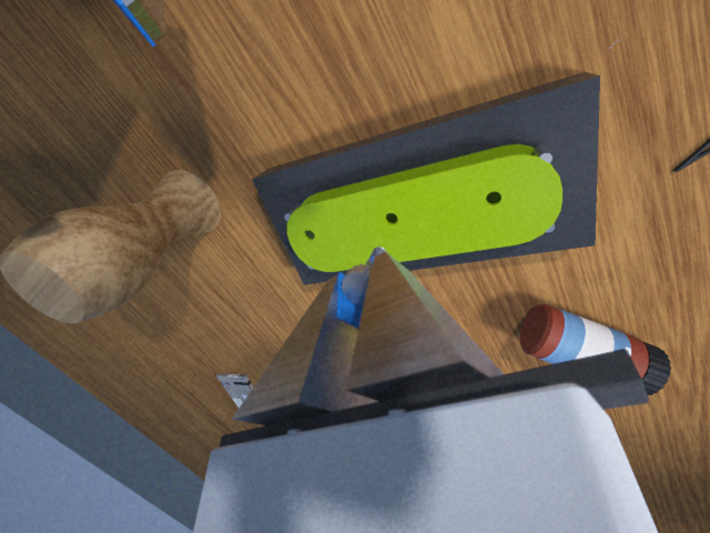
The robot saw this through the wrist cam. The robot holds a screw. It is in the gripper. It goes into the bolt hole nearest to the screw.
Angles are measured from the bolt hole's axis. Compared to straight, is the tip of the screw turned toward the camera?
No

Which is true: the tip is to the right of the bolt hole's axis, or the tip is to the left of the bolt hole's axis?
right

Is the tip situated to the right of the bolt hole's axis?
yes

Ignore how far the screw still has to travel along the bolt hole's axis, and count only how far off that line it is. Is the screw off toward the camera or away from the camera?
toward the camera

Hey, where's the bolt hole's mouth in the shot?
[391, 219]

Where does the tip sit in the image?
[379, 252]

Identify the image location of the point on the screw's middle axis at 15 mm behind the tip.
[370, 271]

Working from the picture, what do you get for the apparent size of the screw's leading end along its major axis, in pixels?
14

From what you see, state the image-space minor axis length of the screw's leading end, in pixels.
12

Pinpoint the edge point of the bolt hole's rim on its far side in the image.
[389, 224]

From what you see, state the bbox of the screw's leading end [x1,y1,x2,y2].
[373, 246, 386, 259]

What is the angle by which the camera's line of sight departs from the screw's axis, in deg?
31.3

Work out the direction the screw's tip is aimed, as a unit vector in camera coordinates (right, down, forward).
[0.28, -0.51, 0.81]
